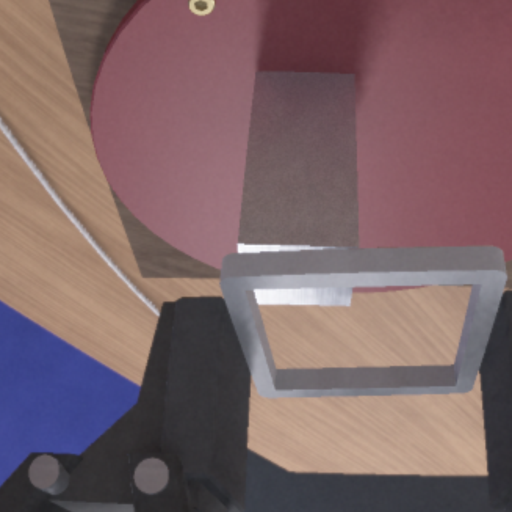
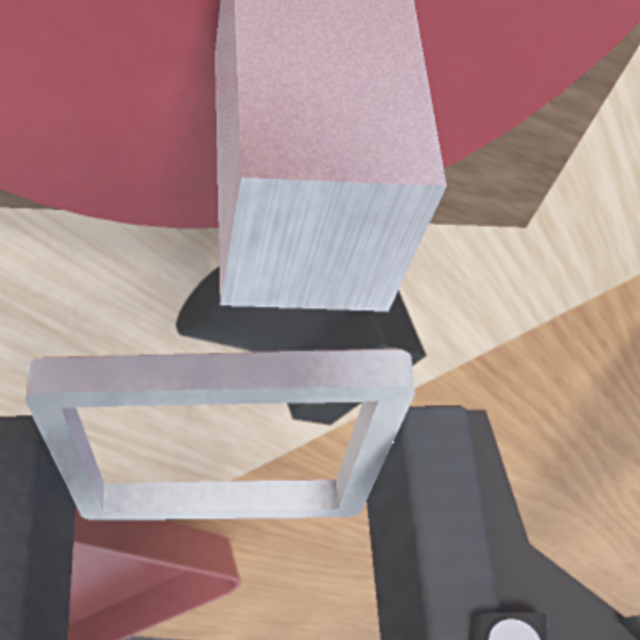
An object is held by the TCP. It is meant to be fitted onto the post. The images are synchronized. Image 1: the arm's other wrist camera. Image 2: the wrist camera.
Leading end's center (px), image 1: (364, 320)
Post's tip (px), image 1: (297, 277)
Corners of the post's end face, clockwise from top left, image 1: (237, 244), (359, 247), (349, 305), (245, 303)
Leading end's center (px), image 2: (218, 433)
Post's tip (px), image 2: (322, 251)
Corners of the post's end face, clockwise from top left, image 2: (241, 177), (446, 186), (388, 311), (220, 305)
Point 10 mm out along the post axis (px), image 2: (329, 324)
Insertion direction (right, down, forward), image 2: [0.01, -0.91, 0.42]
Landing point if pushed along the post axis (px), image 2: (216, 322)
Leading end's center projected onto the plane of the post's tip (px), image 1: (362, 236)
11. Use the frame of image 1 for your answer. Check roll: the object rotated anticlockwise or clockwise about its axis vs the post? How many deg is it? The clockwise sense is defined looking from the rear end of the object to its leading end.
Anticlockwise, 6°
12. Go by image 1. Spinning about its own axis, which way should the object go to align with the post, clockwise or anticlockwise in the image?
It should go clockwise.
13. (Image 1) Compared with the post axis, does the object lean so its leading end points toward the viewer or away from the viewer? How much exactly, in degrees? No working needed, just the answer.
Away, 3°
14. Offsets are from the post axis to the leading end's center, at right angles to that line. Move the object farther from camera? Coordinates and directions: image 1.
Yes
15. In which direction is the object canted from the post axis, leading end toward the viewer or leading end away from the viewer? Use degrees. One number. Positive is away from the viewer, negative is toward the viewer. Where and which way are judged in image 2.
-3
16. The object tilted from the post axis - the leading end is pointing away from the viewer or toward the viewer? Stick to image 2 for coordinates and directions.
Toward
